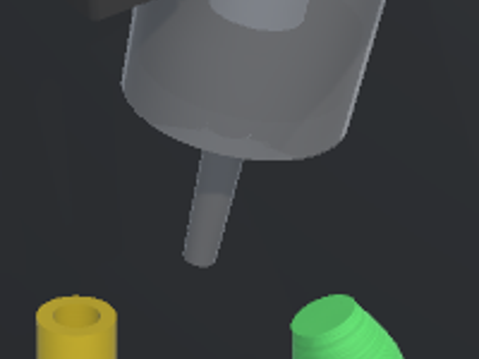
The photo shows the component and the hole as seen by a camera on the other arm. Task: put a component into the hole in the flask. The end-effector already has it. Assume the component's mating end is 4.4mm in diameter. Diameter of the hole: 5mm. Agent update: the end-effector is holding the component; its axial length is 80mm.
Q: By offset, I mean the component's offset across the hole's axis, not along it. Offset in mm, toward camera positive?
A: -8 mm
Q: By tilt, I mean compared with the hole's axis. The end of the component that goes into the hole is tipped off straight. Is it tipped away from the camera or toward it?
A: away
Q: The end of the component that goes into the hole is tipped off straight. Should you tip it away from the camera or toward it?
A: toward
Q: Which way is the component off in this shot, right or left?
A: It's off to the right.
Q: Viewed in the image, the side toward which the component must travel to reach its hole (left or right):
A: Left
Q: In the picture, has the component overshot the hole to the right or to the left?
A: It has overshot to the right.
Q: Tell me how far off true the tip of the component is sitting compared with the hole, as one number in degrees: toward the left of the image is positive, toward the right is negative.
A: 8°
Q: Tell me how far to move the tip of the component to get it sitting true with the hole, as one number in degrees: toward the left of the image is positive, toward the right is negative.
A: -8°
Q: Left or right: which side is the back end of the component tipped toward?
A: Right
